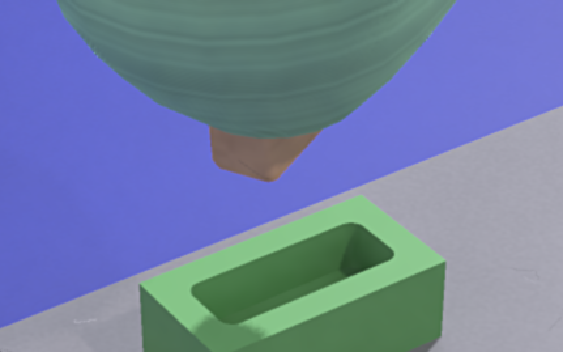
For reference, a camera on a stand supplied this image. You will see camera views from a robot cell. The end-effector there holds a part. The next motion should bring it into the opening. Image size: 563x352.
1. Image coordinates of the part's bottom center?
(293, 121)

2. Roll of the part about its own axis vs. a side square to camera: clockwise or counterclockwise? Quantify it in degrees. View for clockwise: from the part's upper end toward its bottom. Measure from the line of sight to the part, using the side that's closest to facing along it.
32 degrees clockwise

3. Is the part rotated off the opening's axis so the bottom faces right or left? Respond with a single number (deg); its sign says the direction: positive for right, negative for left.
3

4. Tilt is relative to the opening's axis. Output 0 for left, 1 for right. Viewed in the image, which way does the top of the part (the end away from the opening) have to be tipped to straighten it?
1

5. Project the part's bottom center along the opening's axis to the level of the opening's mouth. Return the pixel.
(292, 272)

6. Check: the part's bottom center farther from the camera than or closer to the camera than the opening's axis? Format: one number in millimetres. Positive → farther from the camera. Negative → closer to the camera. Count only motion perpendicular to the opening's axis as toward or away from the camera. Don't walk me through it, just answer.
-0.1

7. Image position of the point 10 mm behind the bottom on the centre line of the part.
(287, 40)

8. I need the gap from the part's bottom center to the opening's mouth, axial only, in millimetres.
19.6

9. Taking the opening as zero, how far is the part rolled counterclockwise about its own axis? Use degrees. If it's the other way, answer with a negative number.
26

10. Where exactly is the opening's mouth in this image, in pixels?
(293, 271)

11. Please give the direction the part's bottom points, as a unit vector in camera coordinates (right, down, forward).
[0.07, 0.74, 0.67]

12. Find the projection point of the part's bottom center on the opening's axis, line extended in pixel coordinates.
(294, 121)

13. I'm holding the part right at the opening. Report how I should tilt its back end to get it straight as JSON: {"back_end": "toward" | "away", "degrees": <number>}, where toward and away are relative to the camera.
{"back_end": "away", "degrees": 3}

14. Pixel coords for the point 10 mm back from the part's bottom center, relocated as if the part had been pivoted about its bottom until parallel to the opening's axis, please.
(293, 37)
